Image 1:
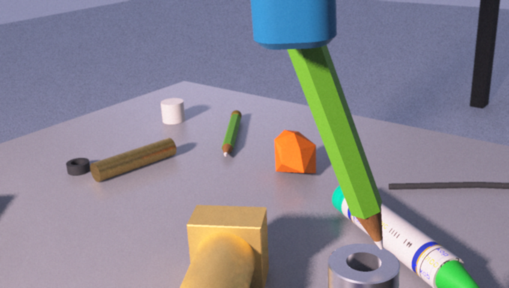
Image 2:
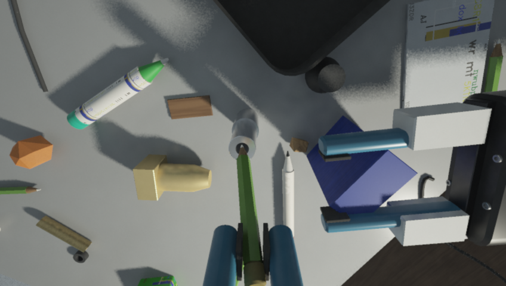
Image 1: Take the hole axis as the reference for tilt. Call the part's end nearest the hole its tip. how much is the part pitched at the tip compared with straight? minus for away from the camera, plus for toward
-9°

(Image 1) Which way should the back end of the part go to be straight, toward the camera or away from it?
Away from the camera, by 9°.

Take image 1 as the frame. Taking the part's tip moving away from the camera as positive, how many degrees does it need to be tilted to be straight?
-9°

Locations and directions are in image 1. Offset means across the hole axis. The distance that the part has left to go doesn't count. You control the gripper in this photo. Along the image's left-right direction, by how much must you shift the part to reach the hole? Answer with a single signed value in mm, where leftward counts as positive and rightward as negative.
+4.9 mm

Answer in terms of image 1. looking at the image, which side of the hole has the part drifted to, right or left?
right

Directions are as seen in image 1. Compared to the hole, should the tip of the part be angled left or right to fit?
Left.

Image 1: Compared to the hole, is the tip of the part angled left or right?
Right.

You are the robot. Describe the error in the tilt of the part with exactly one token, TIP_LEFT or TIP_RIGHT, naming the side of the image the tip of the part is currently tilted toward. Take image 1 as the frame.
TIP_RIGHT
